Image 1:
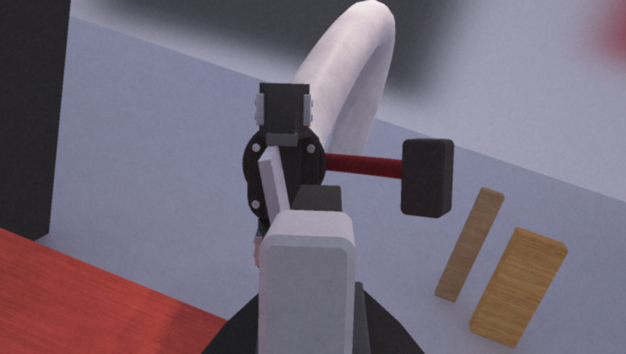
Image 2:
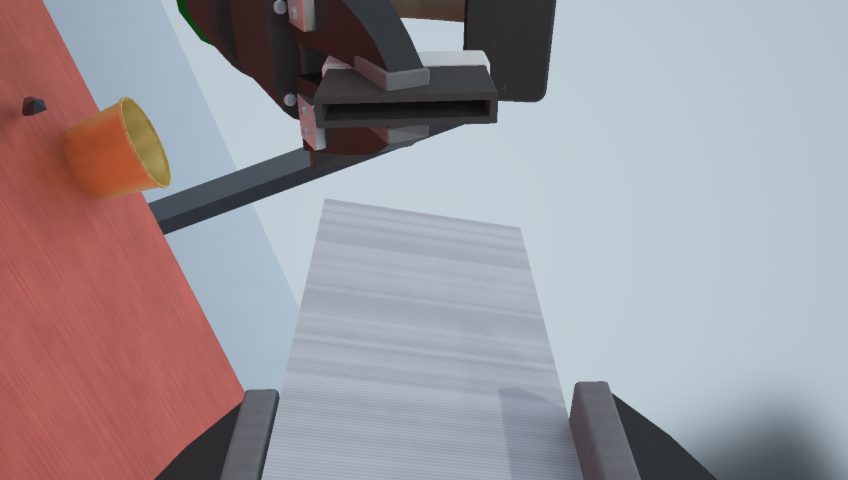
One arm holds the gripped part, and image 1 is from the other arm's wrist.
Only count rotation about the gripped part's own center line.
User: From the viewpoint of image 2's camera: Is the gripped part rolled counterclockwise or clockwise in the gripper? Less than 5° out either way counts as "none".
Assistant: clockwise

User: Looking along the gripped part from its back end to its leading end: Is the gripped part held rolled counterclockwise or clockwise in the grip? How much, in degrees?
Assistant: clockwise, 12°

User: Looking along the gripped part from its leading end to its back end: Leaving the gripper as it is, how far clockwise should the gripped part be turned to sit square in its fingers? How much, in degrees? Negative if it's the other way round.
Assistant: 12

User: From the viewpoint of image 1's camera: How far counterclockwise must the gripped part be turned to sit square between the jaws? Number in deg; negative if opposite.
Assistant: -12

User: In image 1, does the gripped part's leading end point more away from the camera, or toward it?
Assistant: toward

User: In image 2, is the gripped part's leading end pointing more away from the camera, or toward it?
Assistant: away
